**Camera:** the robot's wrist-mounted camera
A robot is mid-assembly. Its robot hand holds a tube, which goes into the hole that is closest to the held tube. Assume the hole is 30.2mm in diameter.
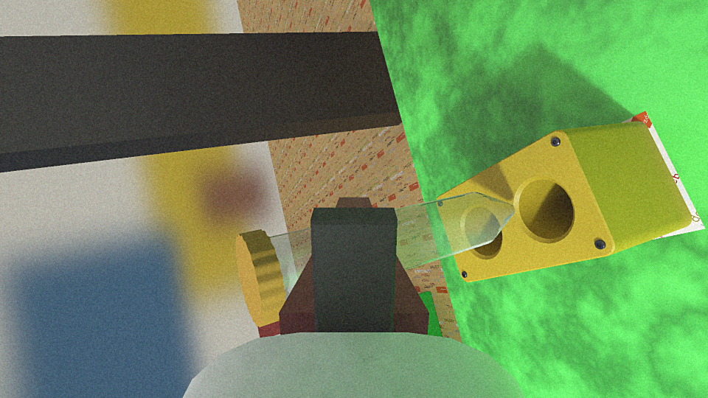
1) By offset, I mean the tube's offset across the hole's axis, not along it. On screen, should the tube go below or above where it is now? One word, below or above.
below
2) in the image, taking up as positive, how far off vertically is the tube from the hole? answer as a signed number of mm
+3.9 mm
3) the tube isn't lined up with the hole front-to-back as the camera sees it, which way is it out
back, away from the camera
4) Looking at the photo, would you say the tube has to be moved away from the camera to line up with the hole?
No
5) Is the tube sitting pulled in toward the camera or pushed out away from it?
Pushed out away from the camera, 12.0 mm.
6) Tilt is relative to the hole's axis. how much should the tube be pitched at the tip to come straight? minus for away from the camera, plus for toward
+2.0°
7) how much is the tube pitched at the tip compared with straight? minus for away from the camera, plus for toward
-2.0°
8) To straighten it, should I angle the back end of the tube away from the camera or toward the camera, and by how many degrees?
Away from the camera, 2.0 degrees
